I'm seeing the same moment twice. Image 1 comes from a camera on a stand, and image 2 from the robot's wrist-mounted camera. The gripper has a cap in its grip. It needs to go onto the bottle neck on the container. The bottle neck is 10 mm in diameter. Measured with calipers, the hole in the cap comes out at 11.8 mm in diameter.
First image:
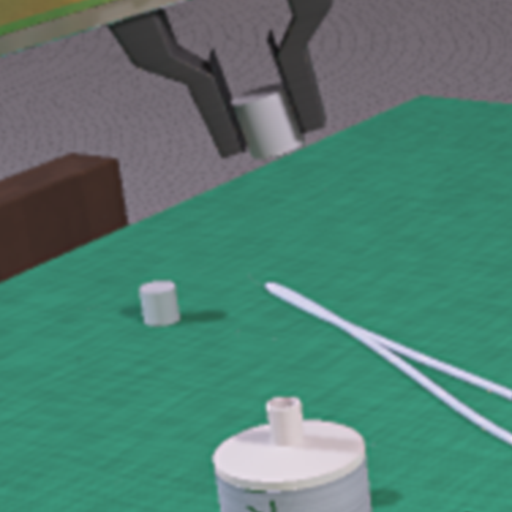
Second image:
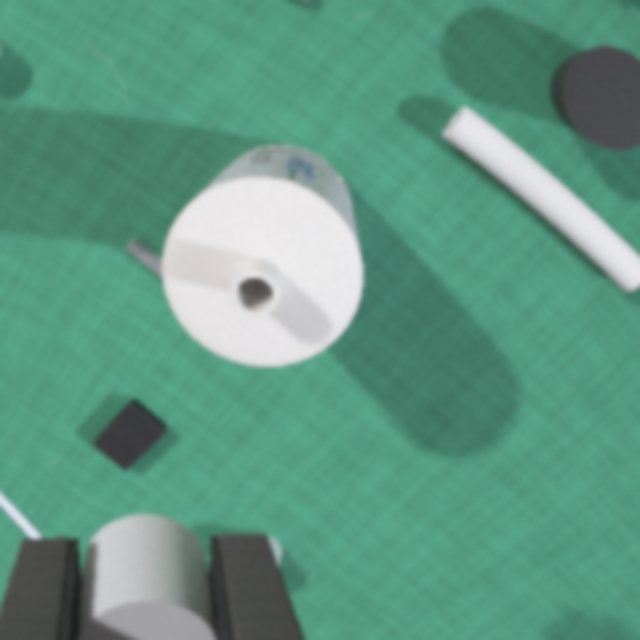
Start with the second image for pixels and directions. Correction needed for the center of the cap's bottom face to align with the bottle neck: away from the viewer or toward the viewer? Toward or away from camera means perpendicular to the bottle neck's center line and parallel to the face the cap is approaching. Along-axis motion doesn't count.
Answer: Toward
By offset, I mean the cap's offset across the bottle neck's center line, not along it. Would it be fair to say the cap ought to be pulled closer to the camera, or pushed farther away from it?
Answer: pulled
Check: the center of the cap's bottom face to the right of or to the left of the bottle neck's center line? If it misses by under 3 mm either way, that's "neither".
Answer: neither
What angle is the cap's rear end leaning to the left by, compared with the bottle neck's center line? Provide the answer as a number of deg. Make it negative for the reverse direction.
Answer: -13
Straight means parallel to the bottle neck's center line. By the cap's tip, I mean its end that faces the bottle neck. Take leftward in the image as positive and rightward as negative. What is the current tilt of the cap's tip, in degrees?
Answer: 13°
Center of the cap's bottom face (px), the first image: (279, 148)
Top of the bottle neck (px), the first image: (283, 403)
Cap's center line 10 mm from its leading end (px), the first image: (267, 116)
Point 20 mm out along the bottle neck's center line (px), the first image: (275, 341)
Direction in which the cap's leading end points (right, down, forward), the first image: [0.26, 0.85, 0.46]
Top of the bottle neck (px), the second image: (254, 294)
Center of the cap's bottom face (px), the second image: (145, 563)
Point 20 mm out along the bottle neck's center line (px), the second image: (244, 325)
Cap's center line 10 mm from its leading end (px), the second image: (146, 613)
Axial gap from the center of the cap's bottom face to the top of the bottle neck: 74.2 mm
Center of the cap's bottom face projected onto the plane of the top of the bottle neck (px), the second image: (220, 358)
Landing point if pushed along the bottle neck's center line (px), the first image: (306, 382)
